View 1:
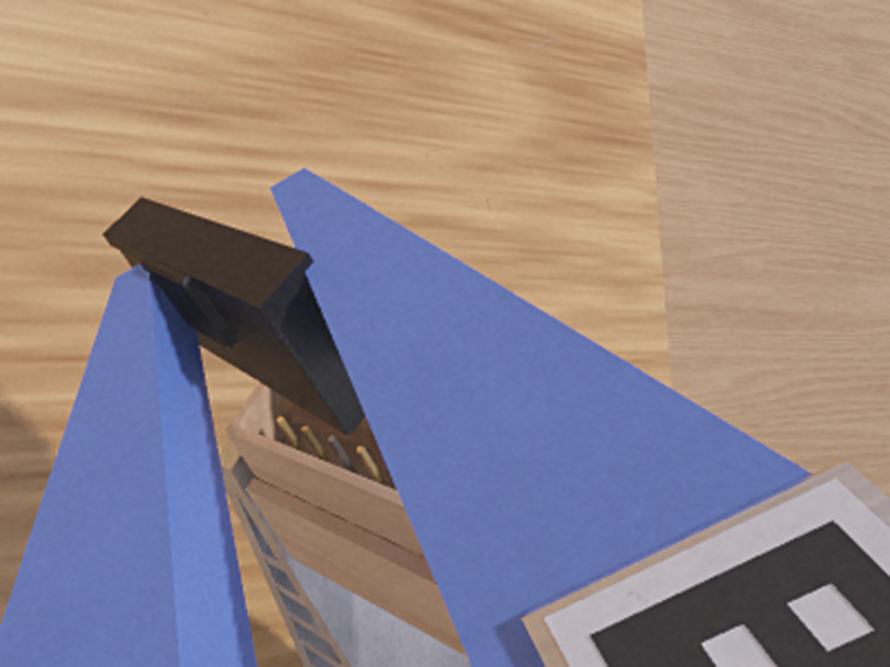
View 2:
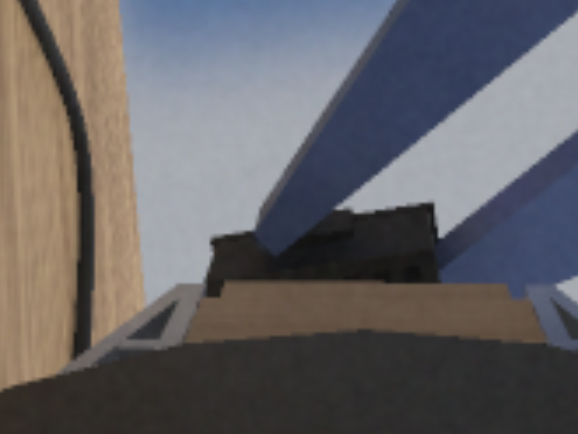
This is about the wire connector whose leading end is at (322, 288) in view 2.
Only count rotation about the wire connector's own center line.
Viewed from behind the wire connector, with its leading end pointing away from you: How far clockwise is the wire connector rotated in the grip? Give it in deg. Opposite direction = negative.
-31
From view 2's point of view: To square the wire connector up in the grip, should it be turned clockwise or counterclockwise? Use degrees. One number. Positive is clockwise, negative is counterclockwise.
-31
